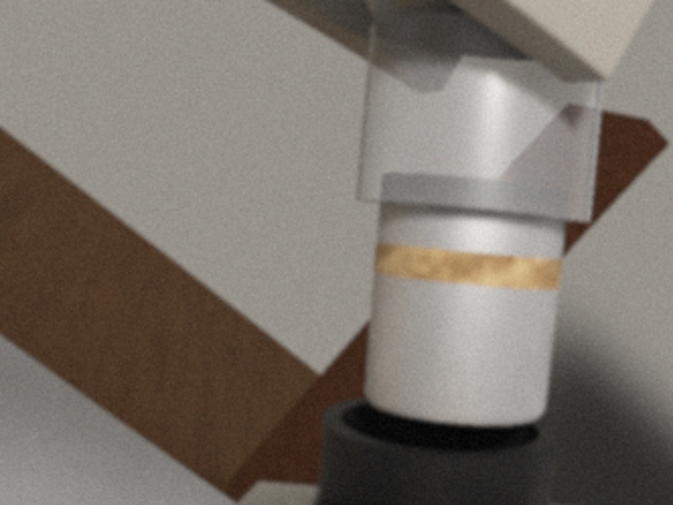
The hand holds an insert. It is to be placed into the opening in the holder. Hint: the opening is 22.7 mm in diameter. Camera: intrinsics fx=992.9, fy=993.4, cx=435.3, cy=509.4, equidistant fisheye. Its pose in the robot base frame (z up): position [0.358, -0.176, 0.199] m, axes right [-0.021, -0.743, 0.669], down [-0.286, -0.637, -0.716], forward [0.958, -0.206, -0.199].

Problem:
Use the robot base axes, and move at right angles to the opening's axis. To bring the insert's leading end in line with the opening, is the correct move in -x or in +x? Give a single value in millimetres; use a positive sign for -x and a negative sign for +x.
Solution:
-3
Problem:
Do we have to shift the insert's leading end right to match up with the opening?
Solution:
no
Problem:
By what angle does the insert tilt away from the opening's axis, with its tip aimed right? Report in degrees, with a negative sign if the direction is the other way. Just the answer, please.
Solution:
-0.3
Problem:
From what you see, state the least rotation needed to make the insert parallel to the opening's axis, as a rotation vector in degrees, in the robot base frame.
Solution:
[0, -2, 2]
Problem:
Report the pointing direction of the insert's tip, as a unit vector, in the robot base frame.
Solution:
[0.00, -0.60, -0.80]
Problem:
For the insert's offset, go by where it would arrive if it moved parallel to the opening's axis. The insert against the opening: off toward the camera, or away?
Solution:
toward the camera
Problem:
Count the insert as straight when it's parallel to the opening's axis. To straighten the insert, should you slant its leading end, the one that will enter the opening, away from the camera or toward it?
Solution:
away
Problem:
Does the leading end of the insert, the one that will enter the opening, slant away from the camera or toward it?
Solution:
toward
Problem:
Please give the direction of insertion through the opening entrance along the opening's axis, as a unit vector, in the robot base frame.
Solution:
[0.05, -0.61, -0.79]
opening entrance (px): (440, 422)
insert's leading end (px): (454, 406)
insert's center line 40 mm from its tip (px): (488, 41)
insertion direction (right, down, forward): [-0.08, 0.94, 0.33]
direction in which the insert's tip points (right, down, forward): [-0.09, 0.96, 0.28]
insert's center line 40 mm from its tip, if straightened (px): (486, 38)
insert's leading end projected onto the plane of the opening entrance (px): (452, 431)
